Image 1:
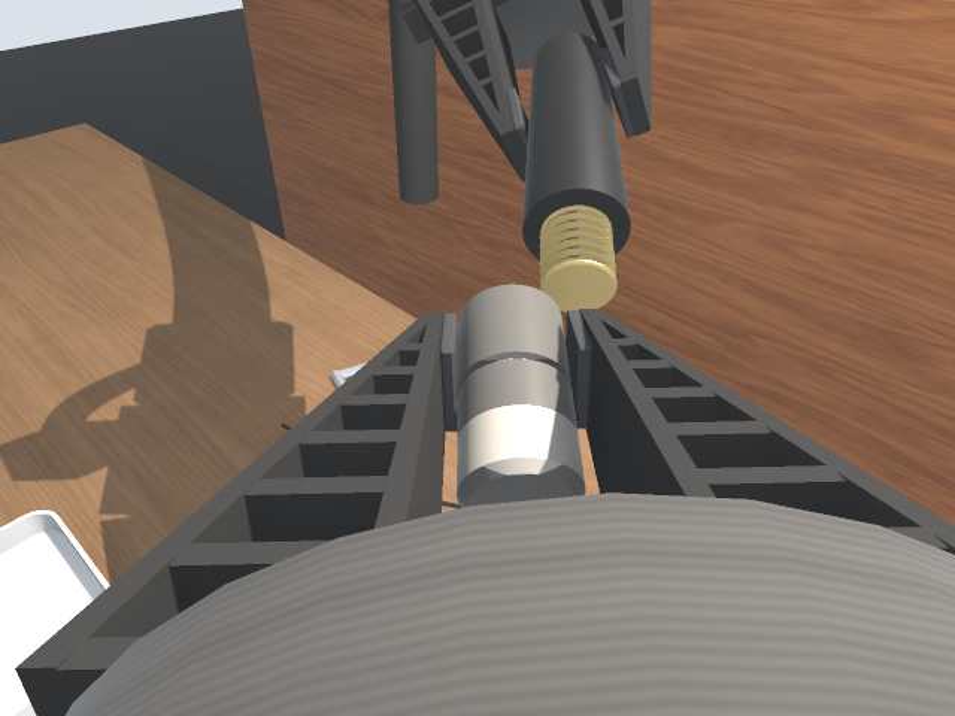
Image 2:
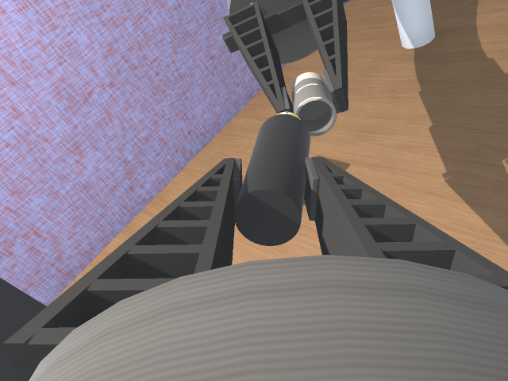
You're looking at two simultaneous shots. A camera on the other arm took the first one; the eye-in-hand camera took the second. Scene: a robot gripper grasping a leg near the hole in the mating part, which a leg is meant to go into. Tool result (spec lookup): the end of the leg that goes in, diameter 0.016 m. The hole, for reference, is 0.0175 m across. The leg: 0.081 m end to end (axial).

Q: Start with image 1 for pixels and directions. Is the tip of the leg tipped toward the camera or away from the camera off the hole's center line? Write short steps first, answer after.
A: Tip at [578, 289]
50 mm back along its center line: [571, 138]
If it were straight, that would be at [556, 159]
The difference has a component of 19.5 px toward the camera
At about 3.62 px/mm, that's 19.5 / 3.62 = 5.4 mm
Its tail end leans asin(5.4 / 50) = 6° that way, so its tip points away from the camera
Answer: away
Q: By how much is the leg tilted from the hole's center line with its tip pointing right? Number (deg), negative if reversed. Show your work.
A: Tip at [578, 289]
50 mm back along its center line: [571, 138]
If it were straight, that would be at [556, 159]
The difference has a component of 17.0 px right
At about 4.07 px/mm, that's 17.0 / 4.07 = 4.2 mm
Its tail end leans asin(4.2 / 50) = 5° that way, so its tip points left
Answer: -5
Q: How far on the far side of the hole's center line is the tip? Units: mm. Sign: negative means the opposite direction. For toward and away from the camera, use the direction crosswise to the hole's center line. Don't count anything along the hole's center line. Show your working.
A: Image 1: tip at [578, 289], hole at [509, 322]
Image 2: tip at [286, 126], hole at [315, 117]
Let g be the gap along the axis, d the offset away from image 1's camera, and s the offset to the right in image 1
s ≈ 14.5 mm
In image 1 it looks 5.7 mm out along the axis: 0.69 g - 0.72 d + 0.05 s = 5.7
In image 2 it looks 0.5 mm out along the axis: 0.4 g + 0.91 d - 0.04 s = 0.5
Solving: g = 5.8 mm, d = -1.4 mm
Answer: -1.4
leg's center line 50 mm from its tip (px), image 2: [276, 172]
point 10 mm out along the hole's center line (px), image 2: [317, 125]
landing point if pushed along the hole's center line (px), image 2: [286, 122]
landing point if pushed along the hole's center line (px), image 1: [582, 308]
